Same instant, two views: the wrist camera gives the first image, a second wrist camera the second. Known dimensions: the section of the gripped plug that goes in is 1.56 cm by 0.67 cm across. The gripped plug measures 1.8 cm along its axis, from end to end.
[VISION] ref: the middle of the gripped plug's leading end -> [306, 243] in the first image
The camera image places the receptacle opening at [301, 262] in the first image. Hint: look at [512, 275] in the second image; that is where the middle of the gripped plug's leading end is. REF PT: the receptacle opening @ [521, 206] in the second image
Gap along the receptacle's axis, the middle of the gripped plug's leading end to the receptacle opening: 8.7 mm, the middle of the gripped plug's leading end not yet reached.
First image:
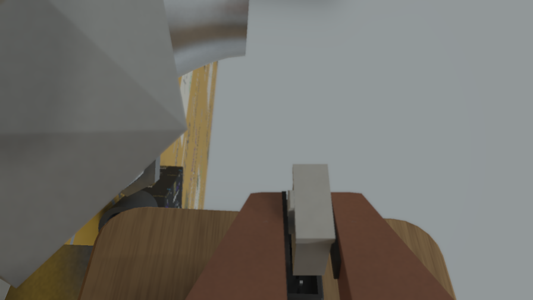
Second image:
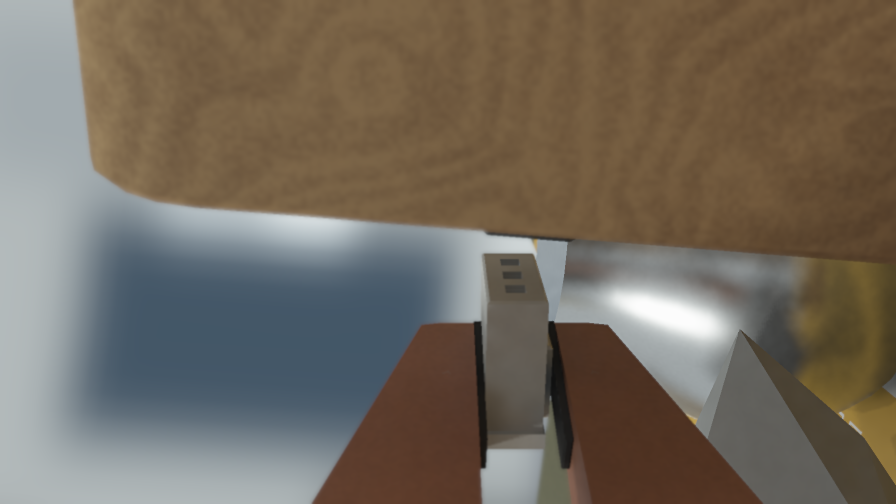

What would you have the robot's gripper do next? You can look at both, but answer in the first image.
Swing the gripped plug's rear end 3.4° right and 6.1° away from the camera, pivoting on its leading end. Then guide it straight in.
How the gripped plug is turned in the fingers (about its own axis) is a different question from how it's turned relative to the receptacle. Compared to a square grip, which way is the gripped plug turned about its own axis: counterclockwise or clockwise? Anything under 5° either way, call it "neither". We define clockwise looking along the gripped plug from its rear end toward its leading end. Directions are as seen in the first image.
neither
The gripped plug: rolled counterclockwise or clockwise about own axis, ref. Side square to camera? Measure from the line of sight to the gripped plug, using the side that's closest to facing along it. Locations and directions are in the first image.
counterclockwise
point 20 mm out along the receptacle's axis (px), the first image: [314, 213]
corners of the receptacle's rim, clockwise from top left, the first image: [285, 233], [313, 235], [318, 294], [287, 293]
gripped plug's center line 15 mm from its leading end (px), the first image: [311, 207]
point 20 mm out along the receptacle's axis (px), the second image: [501, 356]
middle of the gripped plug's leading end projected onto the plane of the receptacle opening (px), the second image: [521, 206]
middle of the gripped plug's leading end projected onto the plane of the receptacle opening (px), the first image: [301, 262]
